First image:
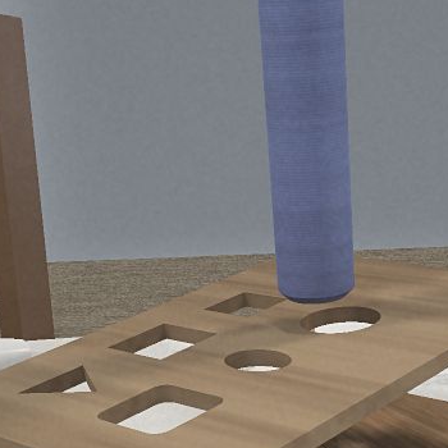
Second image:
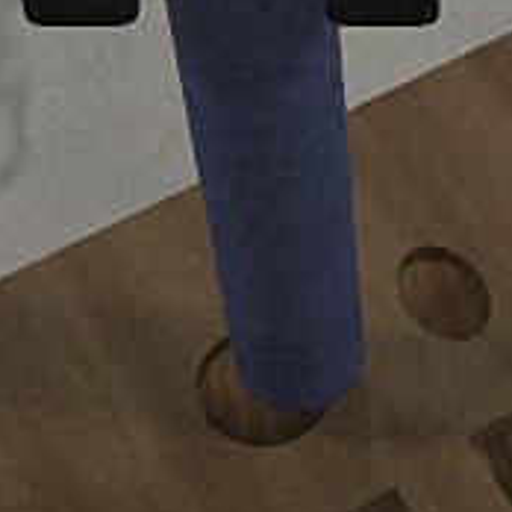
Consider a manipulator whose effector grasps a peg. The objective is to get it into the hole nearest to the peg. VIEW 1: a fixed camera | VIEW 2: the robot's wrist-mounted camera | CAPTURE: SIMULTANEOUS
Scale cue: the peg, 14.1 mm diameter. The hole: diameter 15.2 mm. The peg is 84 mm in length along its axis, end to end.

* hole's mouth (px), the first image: (340, 319)
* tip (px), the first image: (316, 294)
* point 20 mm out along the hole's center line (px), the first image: (330, 213)
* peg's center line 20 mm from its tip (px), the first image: (310, 186)
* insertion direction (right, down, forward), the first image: [0.11, 0.91, 0.40]
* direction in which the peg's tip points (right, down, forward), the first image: [0.07, 0.91, 0.41]
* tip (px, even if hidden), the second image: (300, 361)
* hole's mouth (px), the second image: (264, 385)
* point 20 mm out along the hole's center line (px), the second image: (255, 294)
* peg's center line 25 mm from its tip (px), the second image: (283, 236)
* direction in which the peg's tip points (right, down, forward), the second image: [0.04, 0.50, 0.87]
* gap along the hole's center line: 5.6 mm
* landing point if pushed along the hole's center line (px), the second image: (301, 385)
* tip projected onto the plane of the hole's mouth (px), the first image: (319, 323)
